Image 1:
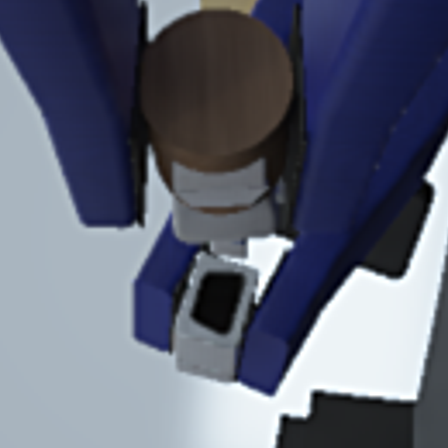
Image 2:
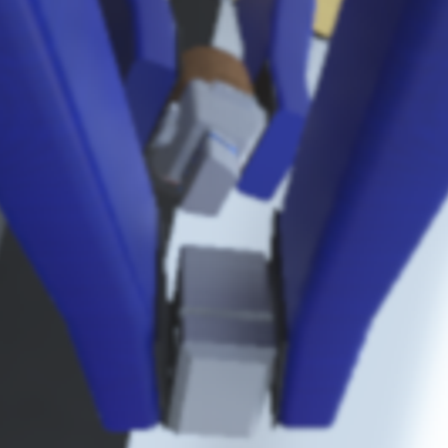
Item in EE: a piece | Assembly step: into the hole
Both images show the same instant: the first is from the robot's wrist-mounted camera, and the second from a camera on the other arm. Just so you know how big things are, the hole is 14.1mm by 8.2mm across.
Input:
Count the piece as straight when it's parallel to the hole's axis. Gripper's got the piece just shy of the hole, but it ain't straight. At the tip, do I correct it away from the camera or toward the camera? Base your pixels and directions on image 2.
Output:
Away
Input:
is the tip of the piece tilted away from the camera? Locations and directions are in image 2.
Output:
no
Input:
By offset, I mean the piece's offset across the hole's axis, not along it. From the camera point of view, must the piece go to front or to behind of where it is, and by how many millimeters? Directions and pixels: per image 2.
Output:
To behind, 4.2 mm
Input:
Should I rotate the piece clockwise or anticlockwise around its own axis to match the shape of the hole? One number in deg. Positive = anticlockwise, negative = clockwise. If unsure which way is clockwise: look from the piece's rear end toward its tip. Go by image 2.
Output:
-18
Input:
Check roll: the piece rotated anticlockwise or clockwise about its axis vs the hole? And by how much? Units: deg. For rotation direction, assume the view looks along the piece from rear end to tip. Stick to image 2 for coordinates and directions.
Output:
18 deg anticlockwise
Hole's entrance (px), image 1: x=217, y=299
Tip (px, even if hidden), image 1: x=228, y=229
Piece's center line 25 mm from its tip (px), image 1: x=223, y=173
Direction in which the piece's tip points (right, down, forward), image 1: [0.05, 0.36, 0.93]
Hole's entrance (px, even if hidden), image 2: x=214, y=292
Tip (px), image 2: x=210, y=190
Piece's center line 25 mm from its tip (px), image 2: x=207, y=138
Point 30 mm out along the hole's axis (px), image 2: x=208, y=189
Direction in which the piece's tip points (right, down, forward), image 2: [0.02, 0.67, -0.74]
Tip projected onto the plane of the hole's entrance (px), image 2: x=216, y=272
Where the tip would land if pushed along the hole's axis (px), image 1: x=224, y=283
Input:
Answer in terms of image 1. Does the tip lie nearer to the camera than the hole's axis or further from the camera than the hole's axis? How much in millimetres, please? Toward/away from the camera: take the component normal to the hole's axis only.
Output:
4.0 mm further
